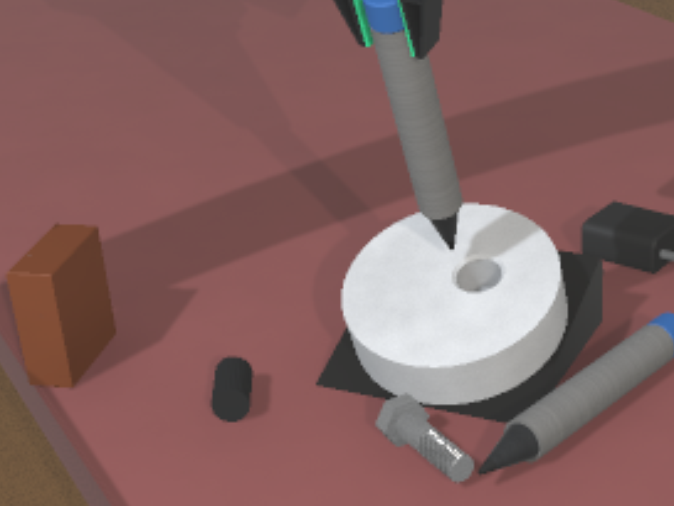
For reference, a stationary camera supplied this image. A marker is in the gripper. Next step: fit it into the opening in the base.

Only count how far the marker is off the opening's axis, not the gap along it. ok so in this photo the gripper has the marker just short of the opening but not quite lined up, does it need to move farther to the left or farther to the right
farther to the right

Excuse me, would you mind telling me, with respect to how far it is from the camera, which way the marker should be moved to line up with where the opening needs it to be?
Nearer the camera

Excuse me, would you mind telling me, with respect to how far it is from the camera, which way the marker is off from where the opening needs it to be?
Too far from the camera

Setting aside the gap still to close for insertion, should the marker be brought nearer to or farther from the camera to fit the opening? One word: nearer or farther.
nearer
